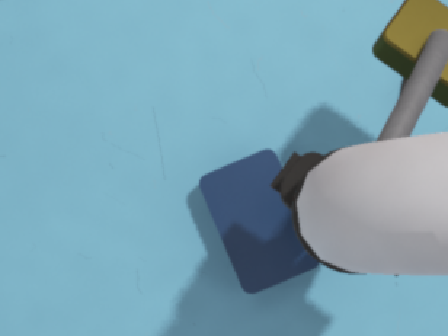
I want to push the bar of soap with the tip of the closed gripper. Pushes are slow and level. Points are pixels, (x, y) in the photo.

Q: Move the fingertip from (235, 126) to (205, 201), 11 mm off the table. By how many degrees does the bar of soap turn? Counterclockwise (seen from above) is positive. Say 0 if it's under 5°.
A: 29

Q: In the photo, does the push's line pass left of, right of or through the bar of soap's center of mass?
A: Left of it

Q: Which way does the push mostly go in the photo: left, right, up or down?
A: down
